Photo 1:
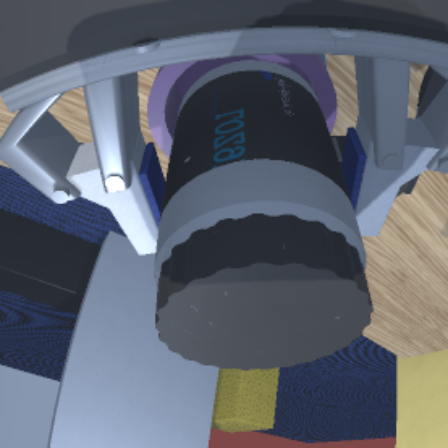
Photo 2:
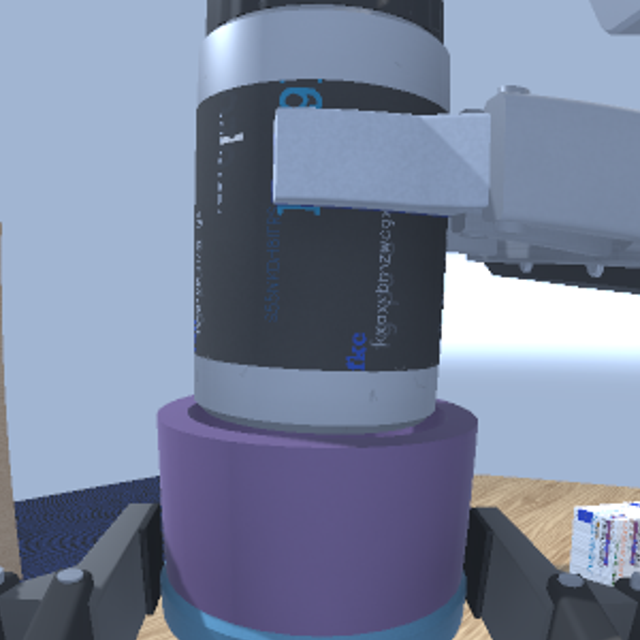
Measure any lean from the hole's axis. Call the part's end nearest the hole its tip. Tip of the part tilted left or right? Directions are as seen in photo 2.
Left
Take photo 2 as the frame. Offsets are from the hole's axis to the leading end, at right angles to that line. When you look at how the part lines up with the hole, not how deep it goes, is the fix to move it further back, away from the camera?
Yes
